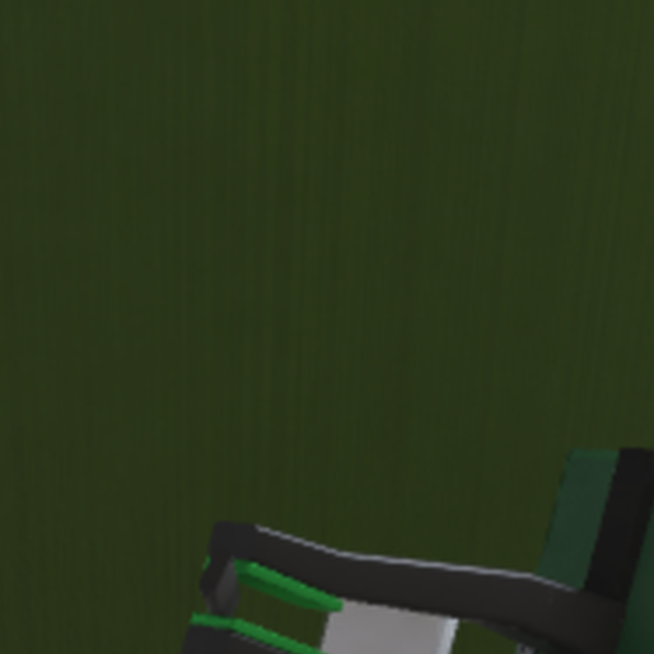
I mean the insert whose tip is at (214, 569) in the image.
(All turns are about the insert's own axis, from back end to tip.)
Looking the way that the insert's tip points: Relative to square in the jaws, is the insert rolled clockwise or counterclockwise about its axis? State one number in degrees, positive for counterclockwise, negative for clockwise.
11

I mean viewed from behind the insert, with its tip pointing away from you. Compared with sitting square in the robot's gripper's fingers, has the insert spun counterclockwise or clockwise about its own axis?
Counterclockwise
